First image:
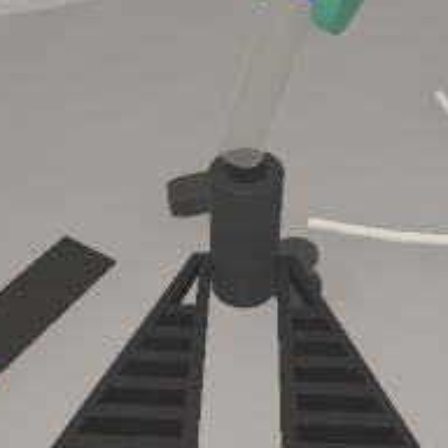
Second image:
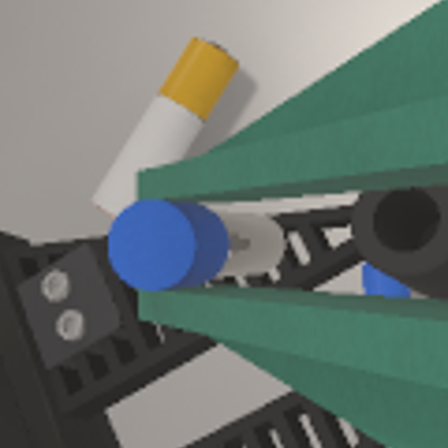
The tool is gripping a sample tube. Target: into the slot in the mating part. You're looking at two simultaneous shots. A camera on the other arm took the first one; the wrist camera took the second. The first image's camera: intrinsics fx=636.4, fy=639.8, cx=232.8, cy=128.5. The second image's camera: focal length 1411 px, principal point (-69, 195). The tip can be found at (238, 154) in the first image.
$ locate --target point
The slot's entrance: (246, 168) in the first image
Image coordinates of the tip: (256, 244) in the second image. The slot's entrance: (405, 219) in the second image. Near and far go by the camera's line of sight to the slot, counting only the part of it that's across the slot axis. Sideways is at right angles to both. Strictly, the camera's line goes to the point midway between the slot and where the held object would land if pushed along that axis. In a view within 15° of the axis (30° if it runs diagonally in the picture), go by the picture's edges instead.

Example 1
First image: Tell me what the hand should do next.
Swing the sample tube's back end 15° left and 3° to the near side, pivoting on its tip. Move the sample tube 1.6 mm right and 16.0 mm to the far side. Then push it straight in.
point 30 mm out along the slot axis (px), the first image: (249, 38)
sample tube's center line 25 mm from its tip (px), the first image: (283, 26)
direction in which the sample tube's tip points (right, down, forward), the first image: [-0.28, 0.82, 0.51]
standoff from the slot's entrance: 15.4 mm
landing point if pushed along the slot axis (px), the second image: (301, 266)
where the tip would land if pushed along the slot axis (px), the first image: (237, 220)
